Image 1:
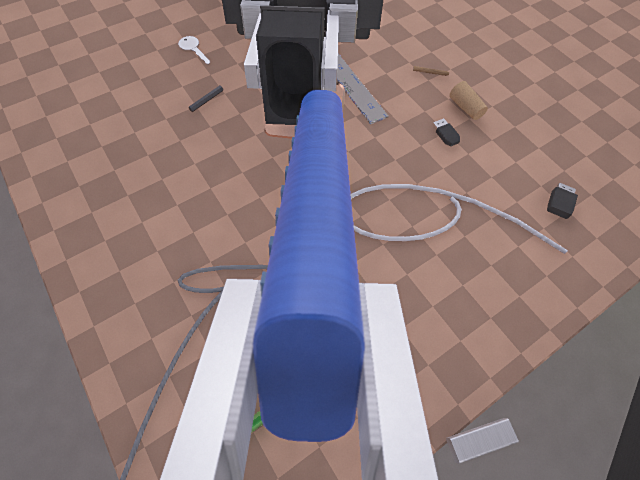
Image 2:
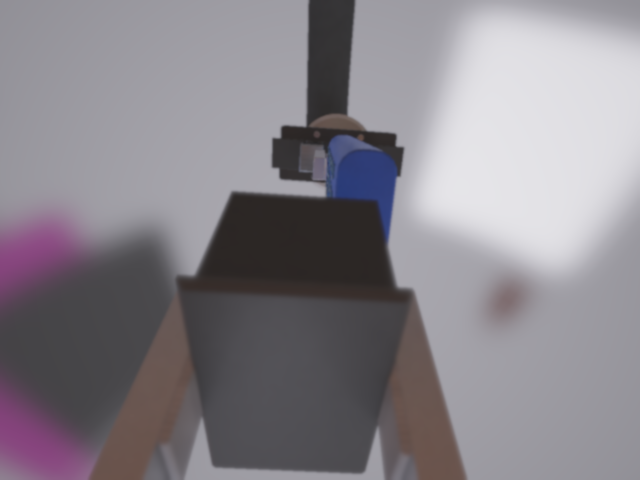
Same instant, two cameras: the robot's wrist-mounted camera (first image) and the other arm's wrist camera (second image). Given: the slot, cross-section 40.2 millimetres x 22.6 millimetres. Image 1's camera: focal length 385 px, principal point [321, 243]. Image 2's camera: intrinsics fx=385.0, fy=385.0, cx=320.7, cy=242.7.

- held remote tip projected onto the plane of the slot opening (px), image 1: [323, 90]
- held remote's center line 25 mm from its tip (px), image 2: [356, 195]
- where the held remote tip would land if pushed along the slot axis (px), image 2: [375, 283]
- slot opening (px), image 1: [289, 85]
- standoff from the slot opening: 32.5 mm
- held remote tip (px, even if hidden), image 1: [321, 131]
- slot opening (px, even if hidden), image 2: [300, 285]
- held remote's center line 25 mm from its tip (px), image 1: [320, 153]

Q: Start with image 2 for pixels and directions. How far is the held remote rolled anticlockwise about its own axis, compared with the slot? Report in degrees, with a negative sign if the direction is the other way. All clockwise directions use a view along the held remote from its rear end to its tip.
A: 0.0

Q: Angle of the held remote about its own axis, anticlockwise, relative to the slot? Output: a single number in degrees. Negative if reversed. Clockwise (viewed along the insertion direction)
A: 0.0
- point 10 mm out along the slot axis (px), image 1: [287, 96]
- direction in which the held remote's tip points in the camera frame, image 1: [0.02, -0.58, 0.82]

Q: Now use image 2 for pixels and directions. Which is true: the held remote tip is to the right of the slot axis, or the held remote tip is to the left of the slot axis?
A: right

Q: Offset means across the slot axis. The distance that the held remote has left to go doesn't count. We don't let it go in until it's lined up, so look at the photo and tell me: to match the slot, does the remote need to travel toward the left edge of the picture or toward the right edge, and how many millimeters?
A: Toward the left edge, 16.7 mm
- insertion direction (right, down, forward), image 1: [0.04, -0.80, 0.60]

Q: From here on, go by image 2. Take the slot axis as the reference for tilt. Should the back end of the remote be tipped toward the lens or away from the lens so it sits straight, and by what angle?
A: Toward the lens, 17.5°
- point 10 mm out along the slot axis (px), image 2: [302, 258]
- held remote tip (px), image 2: [363, 210]

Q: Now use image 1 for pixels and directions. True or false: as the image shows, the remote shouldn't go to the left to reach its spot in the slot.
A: False
